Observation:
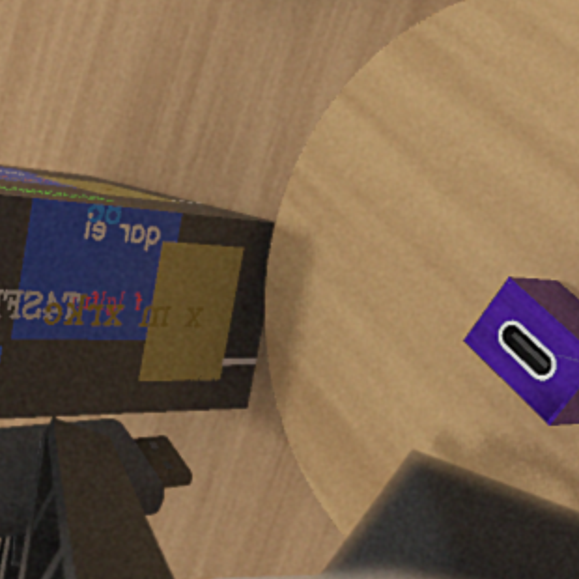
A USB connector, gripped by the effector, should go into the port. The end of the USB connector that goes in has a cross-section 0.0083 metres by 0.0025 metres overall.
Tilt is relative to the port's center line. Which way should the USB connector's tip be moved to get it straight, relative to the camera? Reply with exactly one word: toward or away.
away
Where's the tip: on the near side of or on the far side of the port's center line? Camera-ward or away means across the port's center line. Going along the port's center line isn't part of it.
far side
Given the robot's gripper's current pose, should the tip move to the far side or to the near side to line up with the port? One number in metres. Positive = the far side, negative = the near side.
-0.0285
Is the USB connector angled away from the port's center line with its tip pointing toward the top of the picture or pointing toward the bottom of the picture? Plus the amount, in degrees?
up, 2°
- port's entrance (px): [526, 349]
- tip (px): [176, 459]
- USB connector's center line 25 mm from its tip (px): [15, 478]
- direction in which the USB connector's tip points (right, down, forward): [0.80, 0.02, 0.60]
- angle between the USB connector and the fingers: 59°
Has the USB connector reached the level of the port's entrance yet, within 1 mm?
no
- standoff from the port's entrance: 0.0392 m
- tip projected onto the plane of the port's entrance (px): [368, 444]
